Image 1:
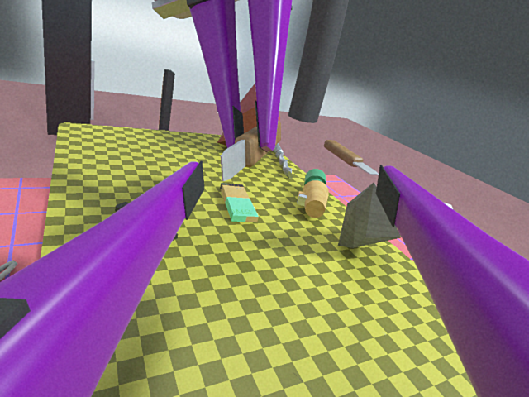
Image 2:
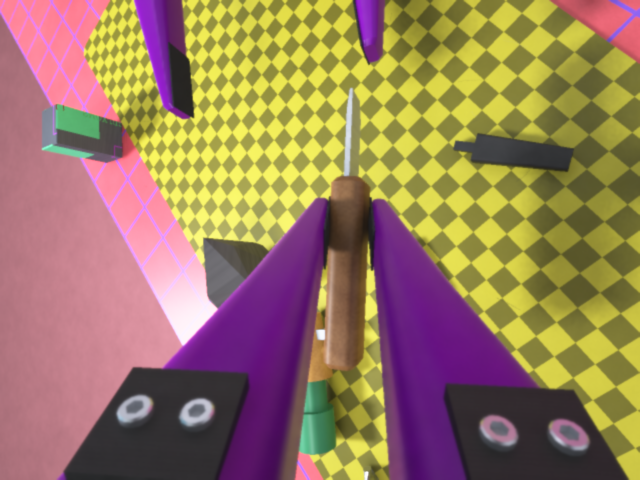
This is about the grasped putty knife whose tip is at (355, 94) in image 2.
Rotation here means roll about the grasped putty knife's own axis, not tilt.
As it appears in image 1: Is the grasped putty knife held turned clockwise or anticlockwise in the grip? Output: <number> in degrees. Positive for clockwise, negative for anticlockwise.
13
